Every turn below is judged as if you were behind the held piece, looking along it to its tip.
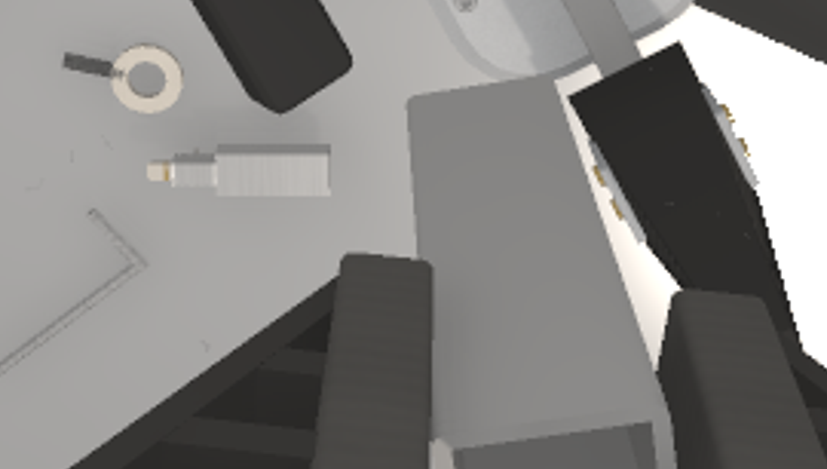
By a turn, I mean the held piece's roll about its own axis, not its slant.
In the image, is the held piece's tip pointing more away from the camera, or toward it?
away
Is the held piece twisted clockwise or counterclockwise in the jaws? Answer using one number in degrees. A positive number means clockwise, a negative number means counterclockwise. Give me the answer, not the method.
-15
